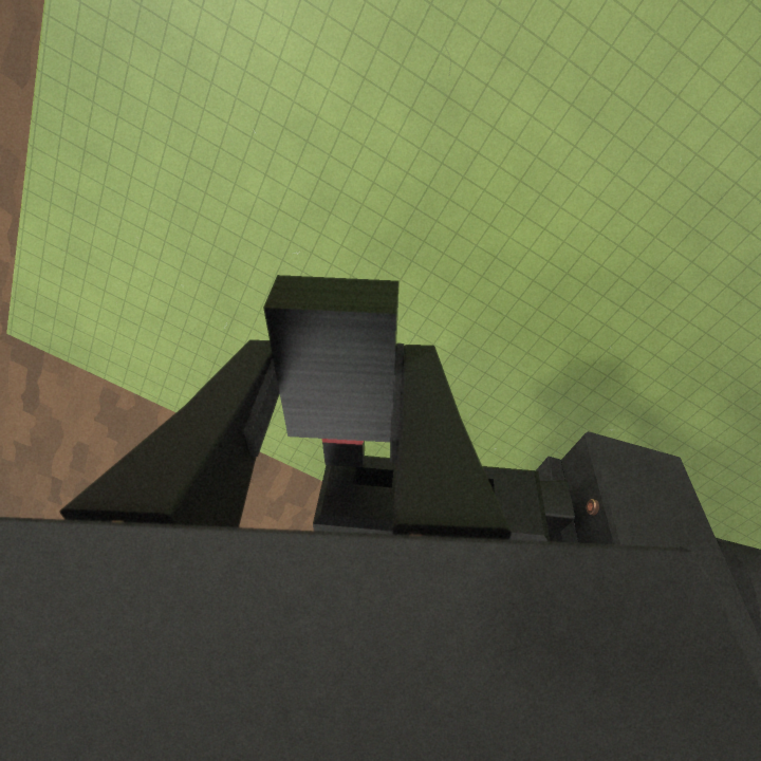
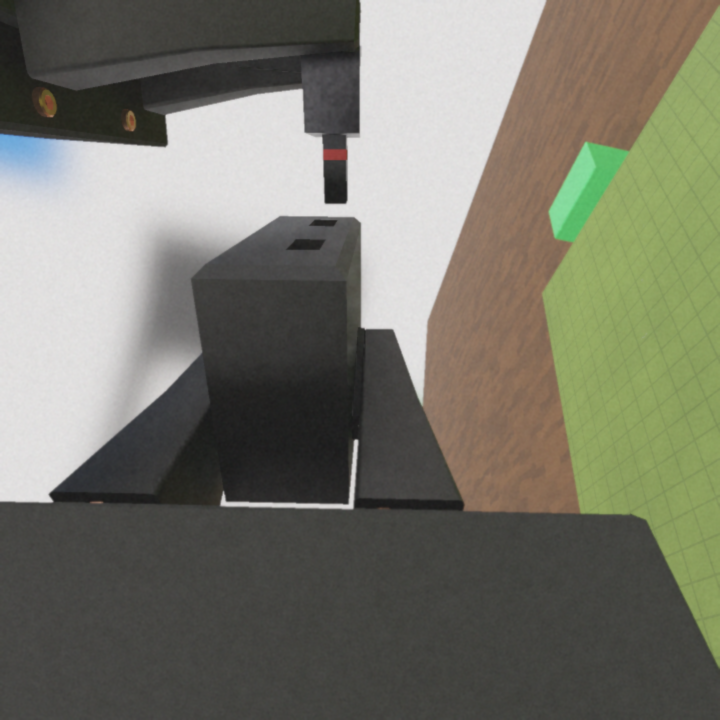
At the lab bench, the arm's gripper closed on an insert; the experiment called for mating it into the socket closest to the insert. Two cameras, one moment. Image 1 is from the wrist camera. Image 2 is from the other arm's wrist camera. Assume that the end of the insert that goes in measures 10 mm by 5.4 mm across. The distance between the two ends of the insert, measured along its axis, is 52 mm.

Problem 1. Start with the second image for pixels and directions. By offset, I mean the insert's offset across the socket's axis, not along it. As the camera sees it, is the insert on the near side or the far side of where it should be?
the far side

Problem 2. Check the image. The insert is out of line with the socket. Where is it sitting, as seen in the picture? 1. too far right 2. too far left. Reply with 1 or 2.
1

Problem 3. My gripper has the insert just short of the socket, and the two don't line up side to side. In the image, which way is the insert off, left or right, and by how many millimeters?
Right, 3.2 mm

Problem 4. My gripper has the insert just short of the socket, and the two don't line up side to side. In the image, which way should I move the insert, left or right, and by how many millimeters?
Left, 3.2 mm
